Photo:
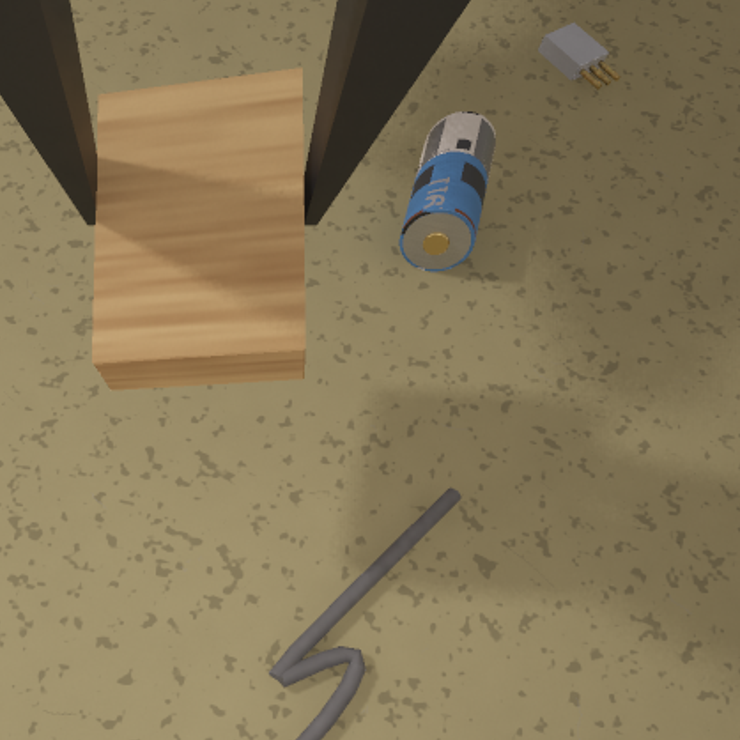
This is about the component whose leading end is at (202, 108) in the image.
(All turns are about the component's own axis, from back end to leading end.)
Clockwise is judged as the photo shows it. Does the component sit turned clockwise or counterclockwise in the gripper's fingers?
Counterclockwise
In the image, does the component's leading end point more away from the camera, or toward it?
Away
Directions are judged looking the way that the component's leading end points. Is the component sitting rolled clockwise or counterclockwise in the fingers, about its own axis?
Counterclockwise
